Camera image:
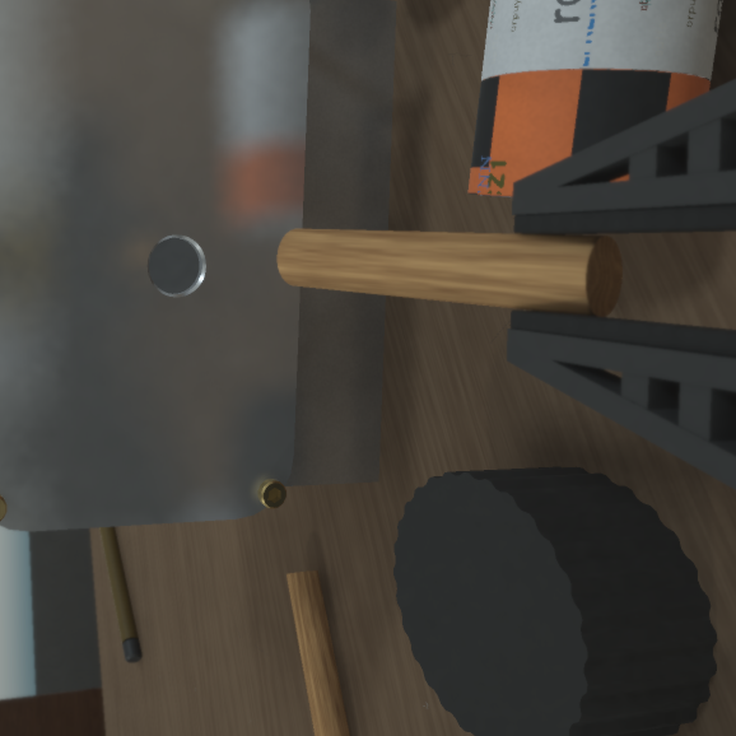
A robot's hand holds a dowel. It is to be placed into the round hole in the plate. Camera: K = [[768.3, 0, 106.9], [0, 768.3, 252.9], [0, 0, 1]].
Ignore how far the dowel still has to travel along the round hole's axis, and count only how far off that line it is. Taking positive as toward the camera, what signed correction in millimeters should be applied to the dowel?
+5.6 mm

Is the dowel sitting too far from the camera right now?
Yes

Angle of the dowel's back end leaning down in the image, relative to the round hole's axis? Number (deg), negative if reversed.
1

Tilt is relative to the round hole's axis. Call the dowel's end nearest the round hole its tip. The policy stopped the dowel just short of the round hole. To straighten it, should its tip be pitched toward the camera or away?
Its tip should be pitched away from the camera.

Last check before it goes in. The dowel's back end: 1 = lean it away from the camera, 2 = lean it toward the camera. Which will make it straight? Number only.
2
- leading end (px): (296, 257)
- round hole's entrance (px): (177, 265)
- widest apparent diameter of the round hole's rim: 57 px
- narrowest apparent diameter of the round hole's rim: 53 px
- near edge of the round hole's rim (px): (150, 264)
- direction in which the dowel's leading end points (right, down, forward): [-0.57, -0.04, 0.82]
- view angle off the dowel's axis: 49°
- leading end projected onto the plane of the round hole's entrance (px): (201, 255)
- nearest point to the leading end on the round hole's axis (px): (265, 271)
